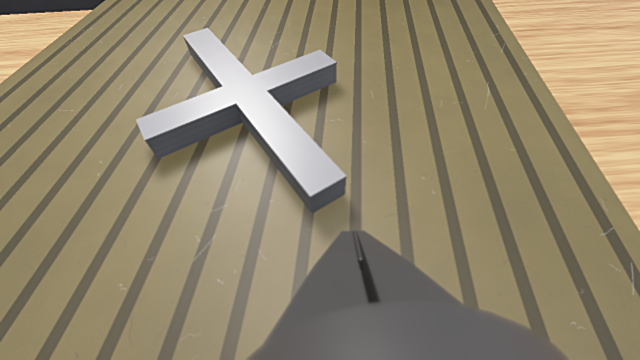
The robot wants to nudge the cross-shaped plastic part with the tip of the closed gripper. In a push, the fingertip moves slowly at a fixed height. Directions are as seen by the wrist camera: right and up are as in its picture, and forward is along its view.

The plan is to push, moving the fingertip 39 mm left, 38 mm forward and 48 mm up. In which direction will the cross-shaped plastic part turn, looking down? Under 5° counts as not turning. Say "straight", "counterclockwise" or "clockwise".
straight
